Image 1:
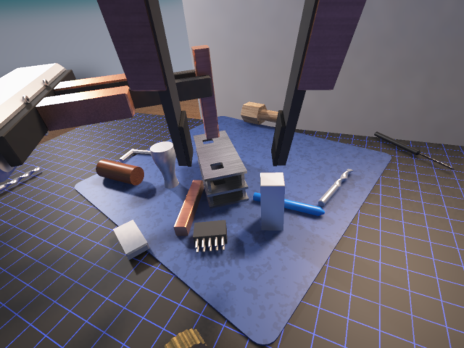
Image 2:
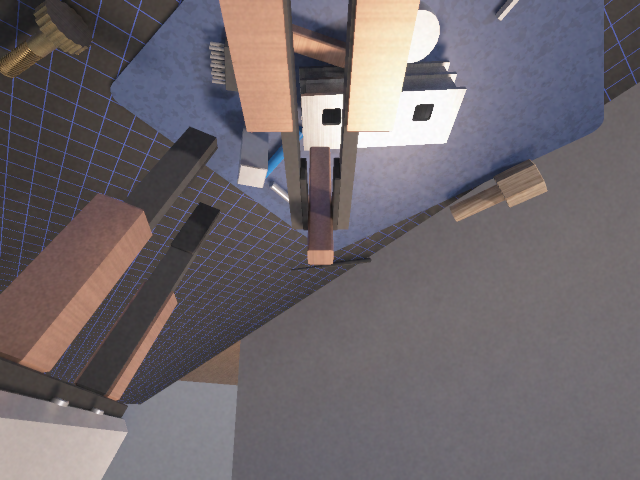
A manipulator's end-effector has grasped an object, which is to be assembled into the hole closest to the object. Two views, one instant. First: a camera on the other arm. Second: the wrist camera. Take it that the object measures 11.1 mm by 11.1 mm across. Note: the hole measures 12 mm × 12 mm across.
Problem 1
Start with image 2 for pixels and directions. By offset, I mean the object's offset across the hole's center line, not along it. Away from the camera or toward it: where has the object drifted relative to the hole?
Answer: Toward it
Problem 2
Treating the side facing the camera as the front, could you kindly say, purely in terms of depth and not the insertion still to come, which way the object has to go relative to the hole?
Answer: Toward the back
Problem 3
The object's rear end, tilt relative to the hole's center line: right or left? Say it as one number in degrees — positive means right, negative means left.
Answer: -4
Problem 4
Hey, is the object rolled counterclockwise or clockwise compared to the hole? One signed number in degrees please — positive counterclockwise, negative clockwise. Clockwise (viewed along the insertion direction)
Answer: 0
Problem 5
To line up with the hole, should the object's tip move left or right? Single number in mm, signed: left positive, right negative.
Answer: -10
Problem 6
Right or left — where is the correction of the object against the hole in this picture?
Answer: Right
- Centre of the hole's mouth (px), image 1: (216, 166)
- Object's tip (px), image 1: (212, 135)
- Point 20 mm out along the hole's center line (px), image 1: (214, 147)
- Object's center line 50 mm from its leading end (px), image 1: (203, 74)
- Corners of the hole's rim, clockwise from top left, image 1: (209, 164), (221, 161), (224, 168), (211, 170)
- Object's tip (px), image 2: (319, 154)
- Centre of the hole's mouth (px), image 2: (331, 117)
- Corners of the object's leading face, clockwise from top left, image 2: (309, 146), (330, 146), (329, 162), (310, 162)
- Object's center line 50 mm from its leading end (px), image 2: (320, 225)
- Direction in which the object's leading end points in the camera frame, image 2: [0.00, -0.81, 0.59]
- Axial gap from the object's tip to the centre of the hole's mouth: 37 mm
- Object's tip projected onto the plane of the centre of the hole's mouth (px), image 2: (315, 115)
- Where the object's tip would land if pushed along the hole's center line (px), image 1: (217, 171)
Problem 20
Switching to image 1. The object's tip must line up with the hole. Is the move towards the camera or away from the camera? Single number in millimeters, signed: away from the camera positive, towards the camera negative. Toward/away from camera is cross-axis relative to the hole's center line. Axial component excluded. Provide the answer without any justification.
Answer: 10
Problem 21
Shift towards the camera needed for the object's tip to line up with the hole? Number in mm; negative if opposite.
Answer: -10
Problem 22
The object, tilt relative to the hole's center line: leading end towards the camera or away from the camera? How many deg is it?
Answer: Away, 4 degrees
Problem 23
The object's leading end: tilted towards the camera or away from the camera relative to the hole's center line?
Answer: Away
